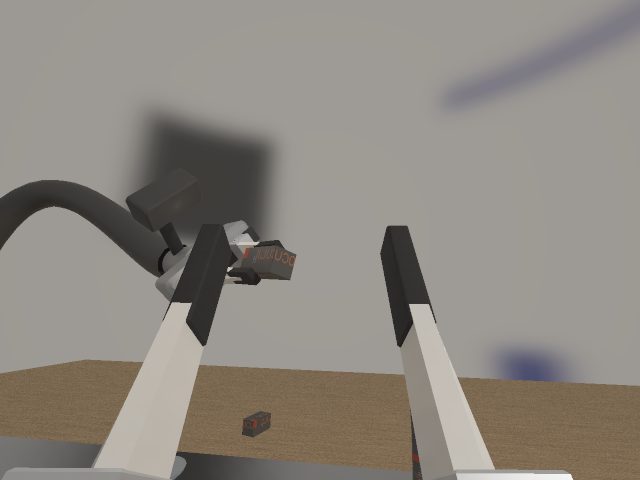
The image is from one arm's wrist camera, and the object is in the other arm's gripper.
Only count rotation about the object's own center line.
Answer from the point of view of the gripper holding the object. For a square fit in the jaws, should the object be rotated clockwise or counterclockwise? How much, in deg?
counterclockwise, 31 degrees

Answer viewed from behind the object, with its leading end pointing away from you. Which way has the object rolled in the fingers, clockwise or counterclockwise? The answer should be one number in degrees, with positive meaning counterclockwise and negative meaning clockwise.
-31

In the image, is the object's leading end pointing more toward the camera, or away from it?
toward

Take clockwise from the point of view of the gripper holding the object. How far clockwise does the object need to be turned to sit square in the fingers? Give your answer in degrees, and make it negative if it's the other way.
-31
